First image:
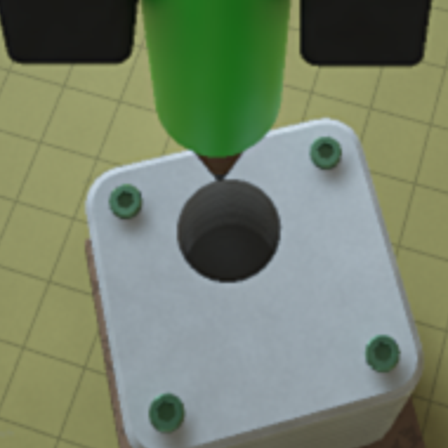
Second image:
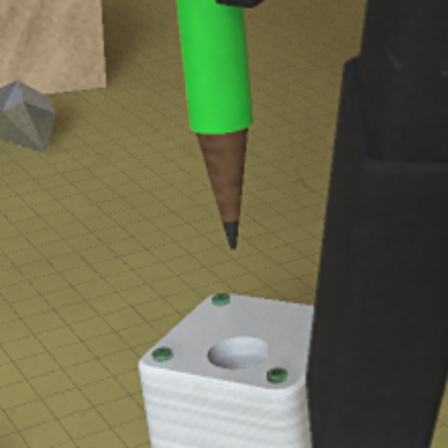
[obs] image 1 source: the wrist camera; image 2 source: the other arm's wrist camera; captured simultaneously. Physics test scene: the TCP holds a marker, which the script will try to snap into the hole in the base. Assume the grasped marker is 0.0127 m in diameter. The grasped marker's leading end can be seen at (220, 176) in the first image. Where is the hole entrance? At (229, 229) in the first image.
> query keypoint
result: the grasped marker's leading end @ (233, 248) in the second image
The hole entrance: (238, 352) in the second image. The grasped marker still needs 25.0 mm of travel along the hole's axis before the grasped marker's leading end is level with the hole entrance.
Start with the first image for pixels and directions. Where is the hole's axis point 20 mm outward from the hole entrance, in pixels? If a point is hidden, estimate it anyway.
(227, 182)
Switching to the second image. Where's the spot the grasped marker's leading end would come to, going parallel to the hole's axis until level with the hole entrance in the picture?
(244, 351)
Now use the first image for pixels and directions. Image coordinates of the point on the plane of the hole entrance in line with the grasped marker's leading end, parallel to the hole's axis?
(222, 236)
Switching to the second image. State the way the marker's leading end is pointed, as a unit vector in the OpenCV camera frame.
[0.10, 0.90, 0.43]
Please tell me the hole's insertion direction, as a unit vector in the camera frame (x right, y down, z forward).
[0.11, 0.89, 0.45]
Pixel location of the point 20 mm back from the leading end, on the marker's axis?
(224, 157)
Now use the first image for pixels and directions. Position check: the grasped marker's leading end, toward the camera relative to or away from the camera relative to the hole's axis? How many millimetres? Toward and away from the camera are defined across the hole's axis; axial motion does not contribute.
0.8 mm toward
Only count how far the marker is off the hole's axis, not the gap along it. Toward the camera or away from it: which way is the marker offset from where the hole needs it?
Toward
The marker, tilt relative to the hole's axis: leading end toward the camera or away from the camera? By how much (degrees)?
2 deg away
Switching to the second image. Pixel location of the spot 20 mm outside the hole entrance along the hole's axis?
(229, 270)
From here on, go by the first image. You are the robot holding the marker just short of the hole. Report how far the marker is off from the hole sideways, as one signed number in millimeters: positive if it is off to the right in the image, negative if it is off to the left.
-0.9 mm
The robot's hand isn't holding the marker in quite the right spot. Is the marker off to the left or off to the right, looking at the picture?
It's off to the left.
